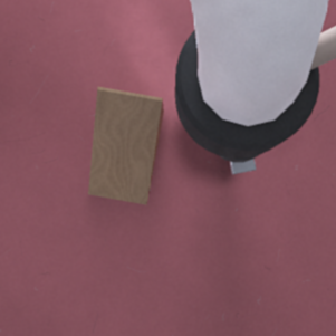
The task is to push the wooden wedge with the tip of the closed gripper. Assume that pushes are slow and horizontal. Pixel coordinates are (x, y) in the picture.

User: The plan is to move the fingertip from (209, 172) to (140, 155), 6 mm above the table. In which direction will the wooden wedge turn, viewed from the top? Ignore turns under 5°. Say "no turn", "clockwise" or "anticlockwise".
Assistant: clockwise
